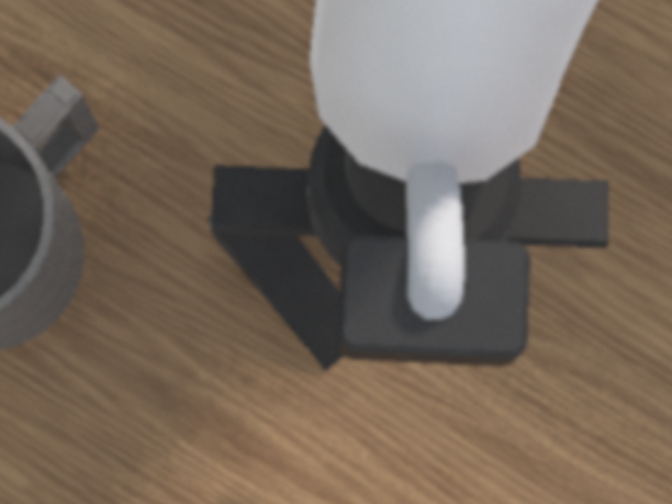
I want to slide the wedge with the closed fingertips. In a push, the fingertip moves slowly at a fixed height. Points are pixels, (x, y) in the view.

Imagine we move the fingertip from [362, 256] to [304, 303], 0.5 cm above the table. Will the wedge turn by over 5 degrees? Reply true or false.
true
